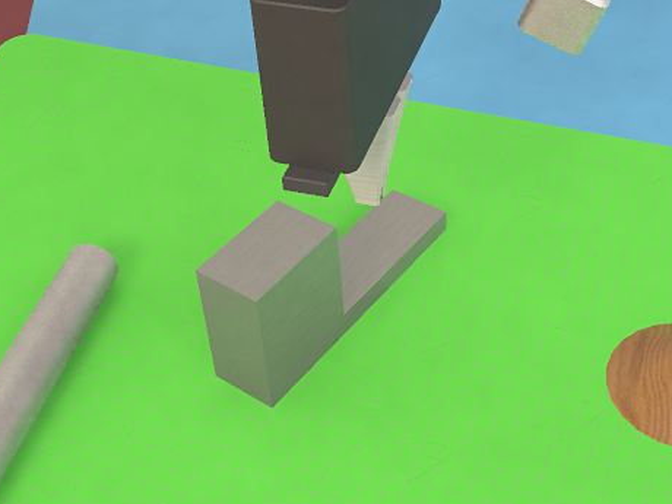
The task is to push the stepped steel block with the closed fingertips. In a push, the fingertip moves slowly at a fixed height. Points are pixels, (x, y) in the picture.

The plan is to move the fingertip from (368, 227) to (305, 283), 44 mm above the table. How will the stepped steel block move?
It slides, and turns clockwise by about 15° (seen from above).
